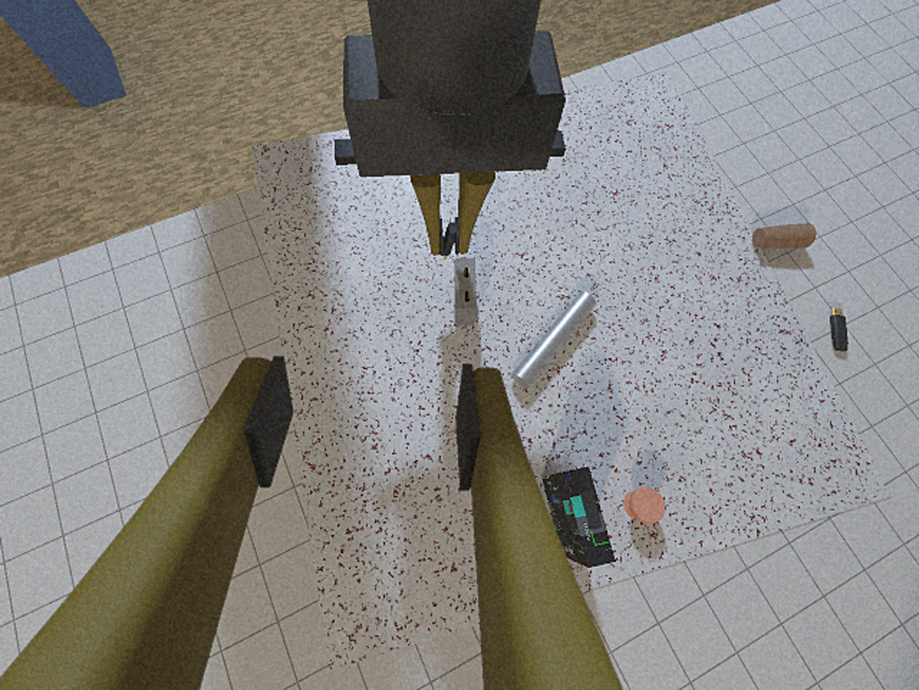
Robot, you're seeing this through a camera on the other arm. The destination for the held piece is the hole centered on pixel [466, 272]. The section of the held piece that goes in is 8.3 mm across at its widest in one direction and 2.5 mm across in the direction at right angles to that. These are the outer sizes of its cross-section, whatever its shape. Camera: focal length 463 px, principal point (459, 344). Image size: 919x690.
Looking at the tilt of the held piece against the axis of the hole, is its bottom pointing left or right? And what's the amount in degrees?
left, 8°
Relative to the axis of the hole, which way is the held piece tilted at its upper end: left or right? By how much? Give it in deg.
right, 8°
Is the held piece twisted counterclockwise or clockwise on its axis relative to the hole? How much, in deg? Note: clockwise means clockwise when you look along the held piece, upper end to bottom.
Unclear from this view: probably between 24° clockwise and 10° counterclockwise. I'd look again from closer, or from another side.
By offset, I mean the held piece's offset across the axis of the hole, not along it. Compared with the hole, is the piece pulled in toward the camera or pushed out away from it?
Pushed out
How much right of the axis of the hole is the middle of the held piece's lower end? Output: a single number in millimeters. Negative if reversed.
-17.0
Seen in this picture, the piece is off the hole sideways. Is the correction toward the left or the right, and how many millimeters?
Toward the right, 17.0 mm
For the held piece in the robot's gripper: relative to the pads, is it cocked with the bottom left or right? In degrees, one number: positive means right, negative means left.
-8
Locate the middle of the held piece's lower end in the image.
(444, 254)
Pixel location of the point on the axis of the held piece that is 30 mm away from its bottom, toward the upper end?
(451, 232)
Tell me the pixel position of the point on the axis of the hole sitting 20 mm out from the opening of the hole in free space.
(467, 259)
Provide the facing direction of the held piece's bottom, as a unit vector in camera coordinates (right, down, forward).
[-0.18, 0.31, 0.93]
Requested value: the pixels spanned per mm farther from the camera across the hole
1.2
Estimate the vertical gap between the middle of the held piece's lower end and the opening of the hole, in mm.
7.3 mm
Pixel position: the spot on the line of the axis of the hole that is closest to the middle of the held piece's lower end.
(466, 267)
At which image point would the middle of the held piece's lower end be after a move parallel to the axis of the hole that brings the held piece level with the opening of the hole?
(444, 259)
